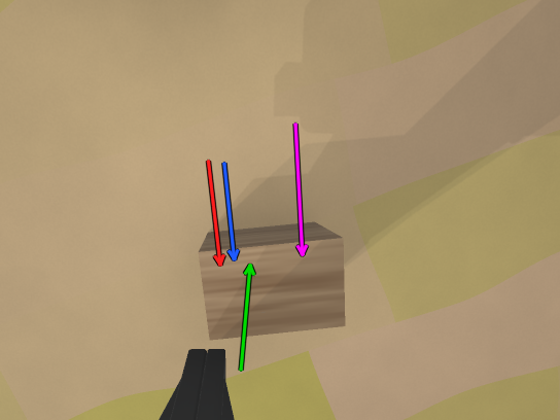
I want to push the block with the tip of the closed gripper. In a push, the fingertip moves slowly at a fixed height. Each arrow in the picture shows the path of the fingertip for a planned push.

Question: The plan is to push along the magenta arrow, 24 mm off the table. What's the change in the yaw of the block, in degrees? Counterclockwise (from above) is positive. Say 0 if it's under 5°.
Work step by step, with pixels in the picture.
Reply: The push goes from (295, 124) to (302, 254).
In the picture, it goes mostly down.
The center of mass is at (268, 273). Projected to the push's height, it's at (271, 283).
The push's line passes right of the center of mass.
Pushing down, right of the center of mass, turns it clockwise.
Answer: -18
